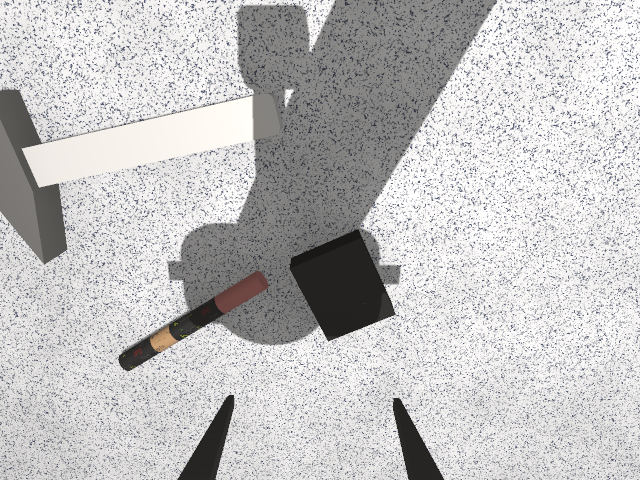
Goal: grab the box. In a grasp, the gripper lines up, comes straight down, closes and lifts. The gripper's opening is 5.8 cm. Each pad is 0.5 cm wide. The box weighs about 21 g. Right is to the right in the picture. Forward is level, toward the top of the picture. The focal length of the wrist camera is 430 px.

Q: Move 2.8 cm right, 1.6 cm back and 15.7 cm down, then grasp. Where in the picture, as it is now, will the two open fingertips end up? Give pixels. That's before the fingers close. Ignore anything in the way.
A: (315, 267) and (396, 269)

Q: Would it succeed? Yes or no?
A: No
